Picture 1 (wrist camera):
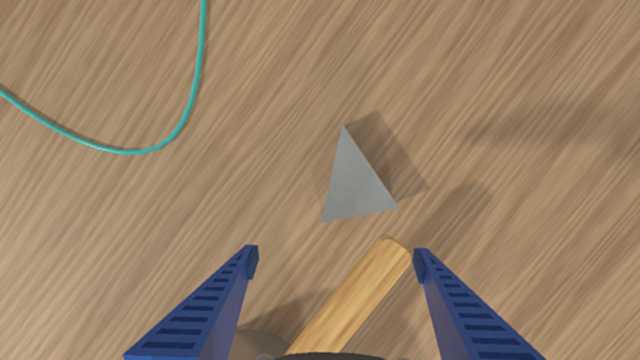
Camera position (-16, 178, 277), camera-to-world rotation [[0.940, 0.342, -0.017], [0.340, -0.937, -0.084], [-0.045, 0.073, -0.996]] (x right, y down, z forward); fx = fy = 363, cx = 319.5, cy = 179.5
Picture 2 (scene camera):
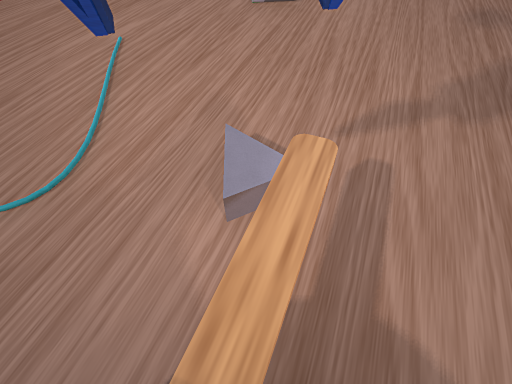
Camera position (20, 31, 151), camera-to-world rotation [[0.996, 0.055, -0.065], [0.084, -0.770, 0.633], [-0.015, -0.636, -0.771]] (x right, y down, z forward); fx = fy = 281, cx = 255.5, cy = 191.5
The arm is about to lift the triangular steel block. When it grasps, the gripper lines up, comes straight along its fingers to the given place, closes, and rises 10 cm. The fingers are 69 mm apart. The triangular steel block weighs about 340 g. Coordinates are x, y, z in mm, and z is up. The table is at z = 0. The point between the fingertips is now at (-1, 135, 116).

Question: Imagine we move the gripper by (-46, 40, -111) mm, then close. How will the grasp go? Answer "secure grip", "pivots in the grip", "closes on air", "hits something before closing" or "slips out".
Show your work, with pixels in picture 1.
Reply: Open fingertips: (250, 141) and (342, 142)
Their height above the table: 5 mm
Way in: a finger hits the triangular steel block at (346, 157).
Answer: hits something before closing

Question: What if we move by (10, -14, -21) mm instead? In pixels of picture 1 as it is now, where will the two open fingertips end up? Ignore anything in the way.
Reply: (276, 272) and (412, 275)

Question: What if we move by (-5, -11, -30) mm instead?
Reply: (255, 253) and (385, 255)
